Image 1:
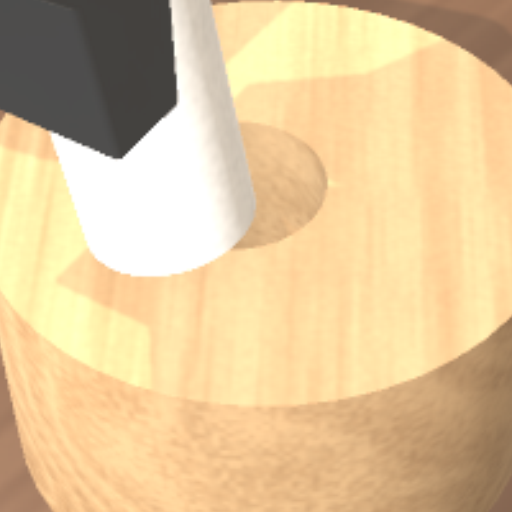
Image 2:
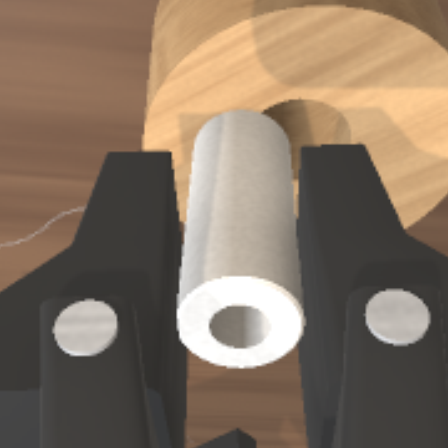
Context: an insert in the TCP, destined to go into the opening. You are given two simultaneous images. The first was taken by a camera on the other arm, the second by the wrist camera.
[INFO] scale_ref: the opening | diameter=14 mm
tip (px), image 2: (241, 152)
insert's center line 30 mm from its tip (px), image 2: (240, 319)
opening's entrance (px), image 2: (297, 141)
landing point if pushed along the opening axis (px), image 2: (241, 140)
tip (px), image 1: (170, 216)
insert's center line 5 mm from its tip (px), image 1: (154, 161)
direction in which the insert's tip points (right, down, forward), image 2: [0.00, -0.62, 0.78]
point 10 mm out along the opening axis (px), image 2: (304, 196)
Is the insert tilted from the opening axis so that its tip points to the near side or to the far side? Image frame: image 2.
far side
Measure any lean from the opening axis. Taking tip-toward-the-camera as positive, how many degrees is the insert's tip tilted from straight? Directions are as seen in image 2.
-10 degrees
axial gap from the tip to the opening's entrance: 2.3 mm
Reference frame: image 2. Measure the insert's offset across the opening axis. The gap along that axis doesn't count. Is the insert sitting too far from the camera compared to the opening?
No
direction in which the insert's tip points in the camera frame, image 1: [0.17, 0.65, 0.74]
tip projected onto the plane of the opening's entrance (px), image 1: (172, 240)
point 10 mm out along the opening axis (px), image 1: (229, 75)
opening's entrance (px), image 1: (233, 183)
